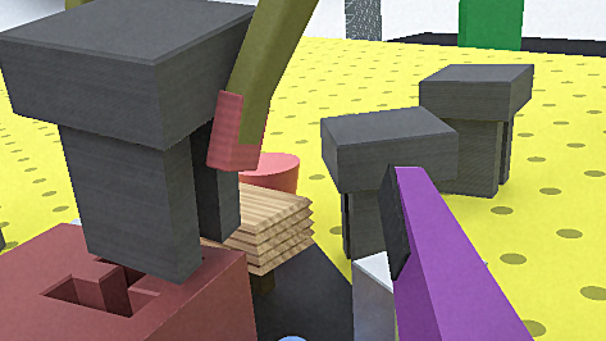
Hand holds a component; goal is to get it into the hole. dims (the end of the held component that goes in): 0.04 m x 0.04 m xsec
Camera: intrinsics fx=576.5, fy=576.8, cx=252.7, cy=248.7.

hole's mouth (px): (124, 275)
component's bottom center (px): (166, 238)
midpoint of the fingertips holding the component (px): (152, 143)
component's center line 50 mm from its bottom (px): (147, 109)
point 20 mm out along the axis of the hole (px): (111, 224)
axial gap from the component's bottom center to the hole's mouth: 7.6 mm
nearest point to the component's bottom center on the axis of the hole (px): (119, 256)
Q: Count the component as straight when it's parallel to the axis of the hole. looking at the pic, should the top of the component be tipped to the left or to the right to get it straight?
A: left
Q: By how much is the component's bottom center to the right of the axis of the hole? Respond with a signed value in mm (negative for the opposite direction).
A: 17.7
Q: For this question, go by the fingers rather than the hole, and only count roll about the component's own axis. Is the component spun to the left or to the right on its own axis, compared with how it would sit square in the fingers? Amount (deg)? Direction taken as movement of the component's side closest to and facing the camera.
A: right, 6 degrees
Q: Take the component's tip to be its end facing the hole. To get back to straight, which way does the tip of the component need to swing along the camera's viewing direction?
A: Toward the camera
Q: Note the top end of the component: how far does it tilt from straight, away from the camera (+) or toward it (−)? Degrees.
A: -11°
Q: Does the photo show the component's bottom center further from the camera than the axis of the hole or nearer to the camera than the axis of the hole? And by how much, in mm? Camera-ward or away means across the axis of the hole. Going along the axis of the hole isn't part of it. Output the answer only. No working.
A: further, 7.0 mm
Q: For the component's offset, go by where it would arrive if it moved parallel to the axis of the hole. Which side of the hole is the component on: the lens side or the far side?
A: the far side
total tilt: 11 degrees
